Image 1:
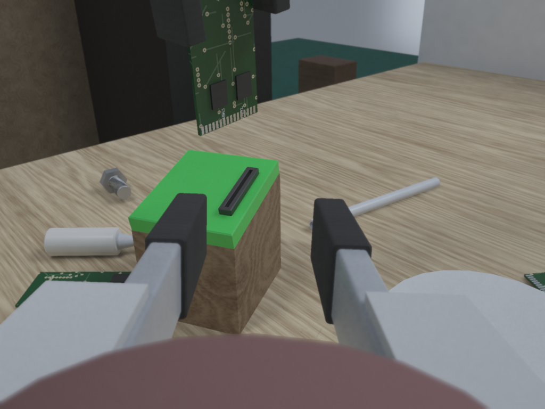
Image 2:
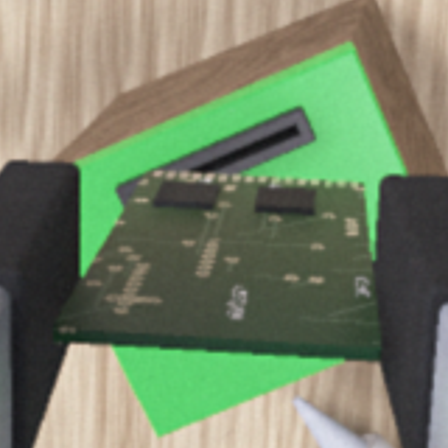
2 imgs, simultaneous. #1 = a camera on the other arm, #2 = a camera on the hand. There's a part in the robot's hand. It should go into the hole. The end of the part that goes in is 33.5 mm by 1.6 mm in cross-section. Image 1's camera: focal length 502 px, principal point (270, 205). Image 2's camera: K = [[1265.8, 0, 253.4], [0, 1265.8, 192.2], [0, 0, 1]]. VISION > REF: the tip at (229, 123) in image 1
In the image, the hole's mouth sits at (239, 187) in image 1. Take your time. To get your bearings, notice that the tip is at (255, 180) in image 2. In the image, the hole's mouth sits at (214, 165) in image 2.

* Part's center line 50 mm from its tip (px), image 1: (219, 6)
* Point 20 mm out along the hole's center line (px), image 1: (234, 153)
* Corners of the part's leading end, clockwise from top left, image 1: (198, 135), (255, 111), (257, 112), (200, 136)
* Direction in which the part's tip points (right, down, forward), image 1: [0.03, 0.82, 0.57]
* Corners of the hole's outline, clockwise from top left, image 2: (130, 196), (295, 124), (300, 134), (135, 205)
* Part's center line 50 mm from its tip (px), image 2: (229, 284)
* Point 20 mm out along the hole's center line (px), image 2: (212, 193)
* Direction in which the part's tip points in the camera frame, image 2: [0.06, -0.25, 0.97]
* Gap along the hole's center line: 42.3 mm
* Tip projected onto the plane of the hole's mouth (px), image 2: (252, 123)
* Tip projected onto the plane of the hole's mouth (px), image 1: (240, 199)
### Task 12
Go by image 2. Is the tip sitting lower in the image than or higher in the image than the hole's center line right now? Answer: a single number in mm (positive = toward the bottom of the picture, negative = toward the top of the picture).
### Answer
-8.0
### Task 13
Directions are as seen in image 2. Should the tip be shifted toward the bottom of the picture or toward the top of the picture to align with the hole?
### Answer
Down
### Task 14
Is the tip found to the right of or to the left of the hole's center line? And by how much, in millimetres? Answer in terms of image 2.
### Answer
Right, 7.1 mm
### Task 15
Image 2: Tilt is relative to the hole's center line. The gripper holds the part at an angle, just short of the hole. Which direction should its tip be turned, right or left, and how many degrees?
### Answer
Left, 4 degrees
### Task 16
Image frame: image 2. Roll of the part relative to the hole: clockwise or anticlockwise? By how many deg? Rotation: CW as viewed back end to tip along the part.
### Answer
Clockwise, 26°
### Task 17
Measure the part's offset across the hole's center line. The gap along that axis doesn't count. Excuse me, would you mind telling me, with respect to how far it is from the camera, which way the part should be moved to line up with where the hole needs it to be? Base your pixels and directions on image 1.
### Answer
Farther from the camera
